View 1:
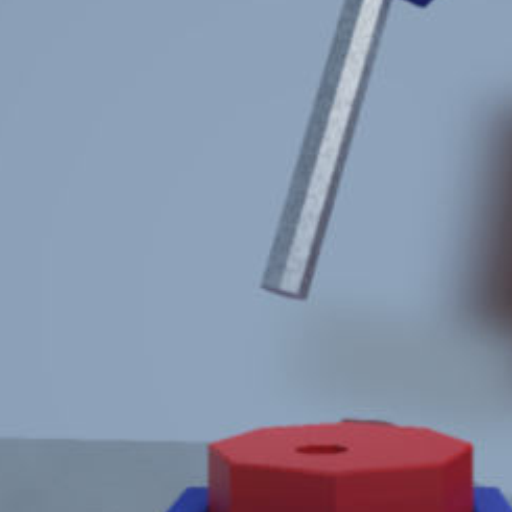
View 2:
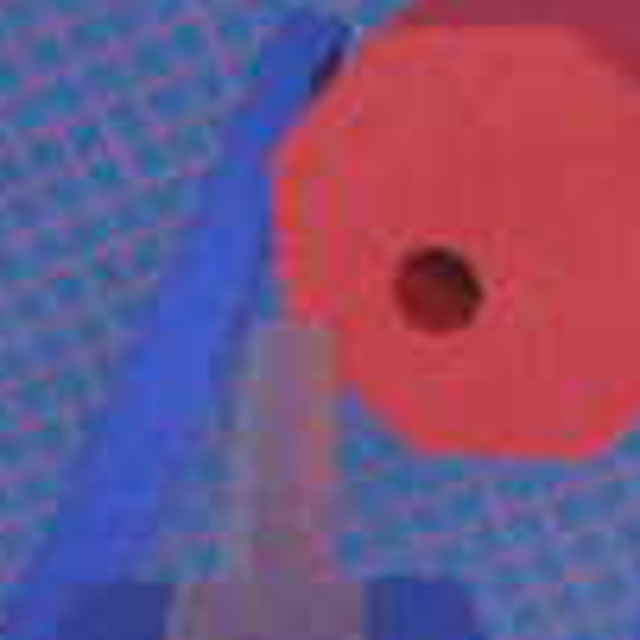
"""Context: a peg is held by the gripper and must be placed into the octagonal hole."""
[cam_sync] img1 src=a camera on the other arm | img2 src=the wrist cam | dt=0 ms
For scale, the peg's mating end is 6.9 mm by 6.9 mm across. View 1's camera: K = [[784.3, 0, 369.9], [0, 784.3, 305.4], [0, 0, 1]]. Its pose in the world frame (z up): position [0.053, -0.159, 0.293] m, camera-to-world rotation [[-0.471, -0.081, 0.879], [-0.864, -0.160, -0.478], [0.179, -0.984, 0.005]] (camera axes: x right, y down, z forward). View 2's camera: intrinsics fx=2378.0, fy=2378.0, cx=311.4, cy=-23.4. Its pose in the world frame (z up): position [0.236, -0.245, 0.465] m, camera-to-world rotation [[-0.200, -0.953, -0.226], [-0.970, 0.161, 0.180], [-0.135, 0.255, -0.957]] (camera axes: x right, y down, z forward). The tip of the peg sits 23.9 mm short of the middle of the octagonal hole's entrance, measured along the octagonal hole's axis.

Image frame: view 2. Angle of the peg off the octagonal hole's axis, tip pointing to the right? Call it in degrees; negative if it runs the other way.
-17
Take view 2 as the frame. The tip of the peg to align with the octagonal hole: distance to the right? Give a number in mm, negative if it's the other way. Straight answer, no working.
5.5
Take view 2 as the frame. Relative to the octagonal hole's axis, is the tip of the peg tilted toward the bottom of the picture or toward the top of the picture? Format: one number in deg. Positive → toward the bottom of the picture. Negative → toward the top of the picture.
4
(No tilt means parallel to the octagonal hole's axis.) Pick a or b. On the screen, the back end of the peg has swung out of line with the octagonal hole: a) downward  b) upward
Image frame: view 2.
b
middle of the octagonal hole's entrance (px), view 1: (321, 449)
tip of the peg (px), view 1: (283, 293)
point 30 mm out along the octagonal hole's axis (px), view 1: (321, 253)
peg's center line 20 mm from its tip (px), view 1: (318, 171)
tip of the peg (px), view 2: (290, 361)
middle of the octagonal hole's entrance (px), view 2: (436, 291)
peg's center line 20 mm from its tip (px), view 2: (284, 448)
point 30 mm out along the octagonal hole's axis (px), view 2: (334, 422)
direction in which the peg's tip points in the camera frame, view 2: [0.01, -0.15, 0.99]
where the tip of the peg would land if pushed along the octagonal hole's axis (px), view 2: (376, 264)
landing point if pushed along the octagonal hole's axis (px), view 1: (283, 449)
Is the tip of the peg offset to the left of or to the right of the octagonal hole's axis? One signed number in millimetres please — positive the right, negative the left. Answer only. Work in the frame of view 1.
-5.8
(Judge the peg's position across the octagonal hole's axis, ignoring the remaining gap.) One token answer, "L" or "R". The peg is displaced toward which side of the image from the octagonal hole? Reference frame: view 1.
L
